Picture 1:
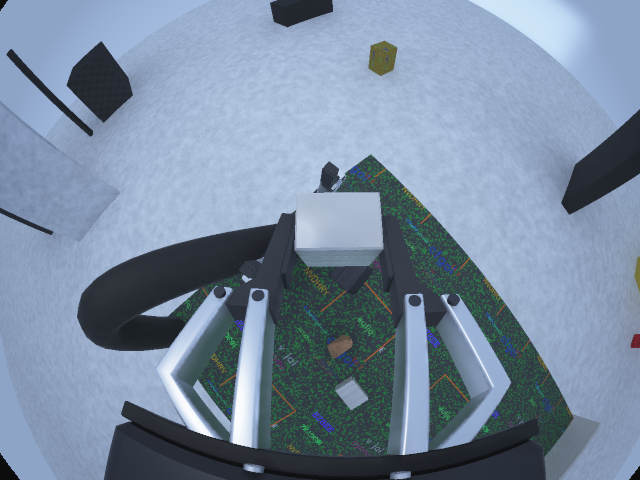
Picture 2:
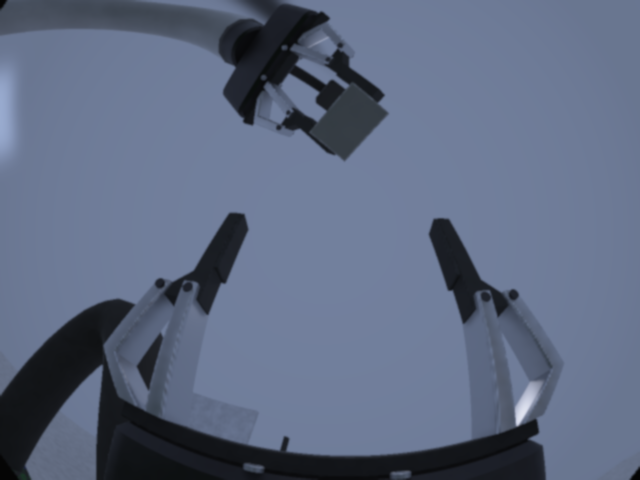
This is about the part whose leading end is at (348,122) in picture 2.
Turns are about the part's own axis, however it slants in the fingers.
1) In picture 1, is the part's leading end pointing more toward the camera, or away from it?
away
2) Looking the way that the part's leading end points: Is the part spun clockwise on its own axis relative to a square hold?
no
